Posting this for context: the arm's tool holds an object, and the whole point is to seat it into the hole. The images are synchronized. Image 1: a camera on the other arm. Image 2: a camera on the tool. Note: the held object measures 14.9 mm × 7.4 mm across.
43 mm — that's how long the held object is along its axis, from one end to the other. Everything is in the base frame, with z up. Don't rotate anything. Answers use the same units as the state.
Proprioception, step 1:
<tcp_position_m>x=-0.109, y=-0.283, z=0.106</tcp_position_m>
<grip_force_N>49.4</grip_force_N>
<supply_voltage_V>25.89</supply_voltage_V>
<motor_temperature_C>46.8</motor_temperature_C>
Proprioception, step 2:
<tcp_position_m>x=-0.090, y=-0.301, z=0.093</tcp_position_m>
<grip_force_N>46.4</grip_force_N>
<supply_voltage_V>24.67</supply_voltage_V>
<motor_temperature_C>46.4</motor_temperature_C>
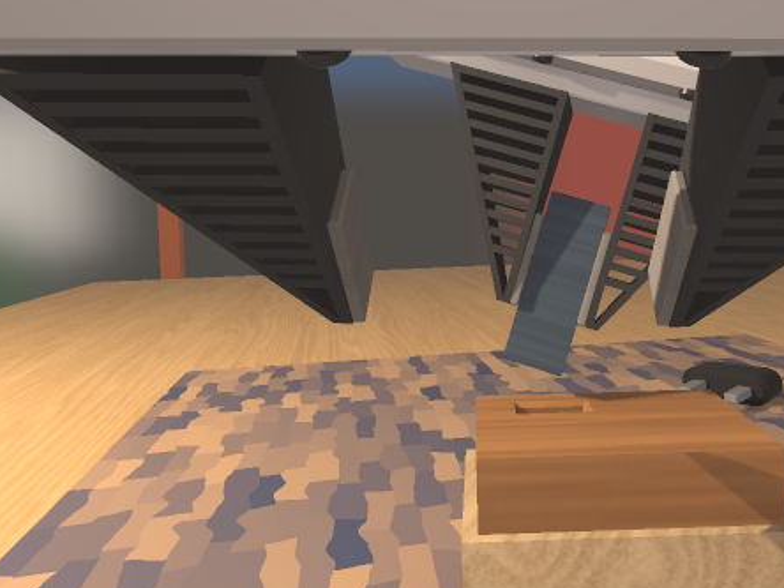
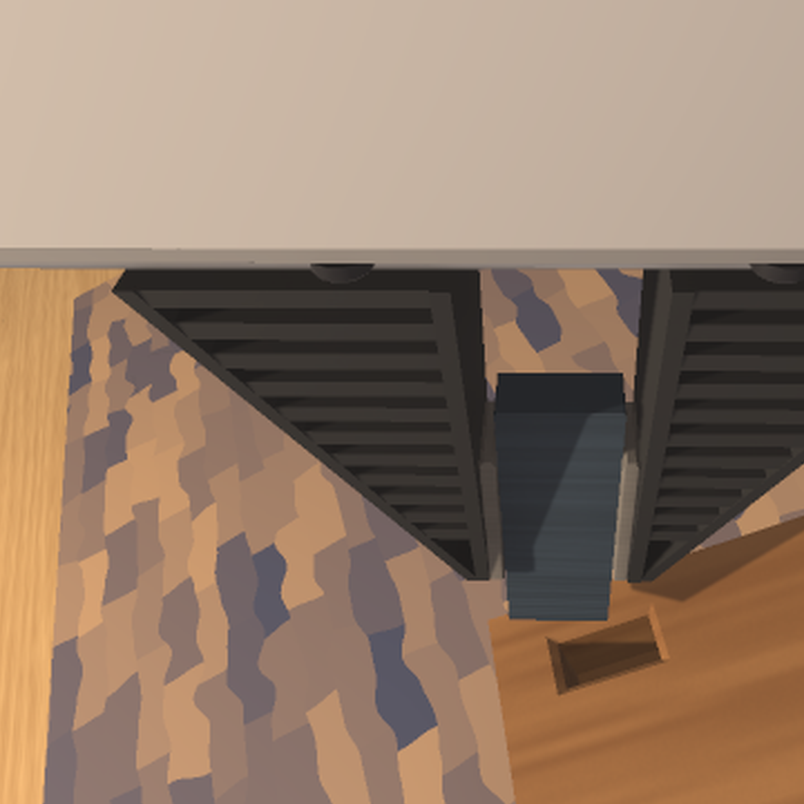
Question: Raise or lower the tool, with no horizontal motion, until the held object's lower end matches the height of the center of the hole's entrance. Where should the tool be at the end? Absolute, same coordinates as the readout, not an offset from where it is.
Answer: x=-0.090, y=-0.301, z=0.084
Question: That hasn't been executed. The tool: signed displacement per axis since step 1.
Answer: x=0.019, y=-0.018, z=-0.013
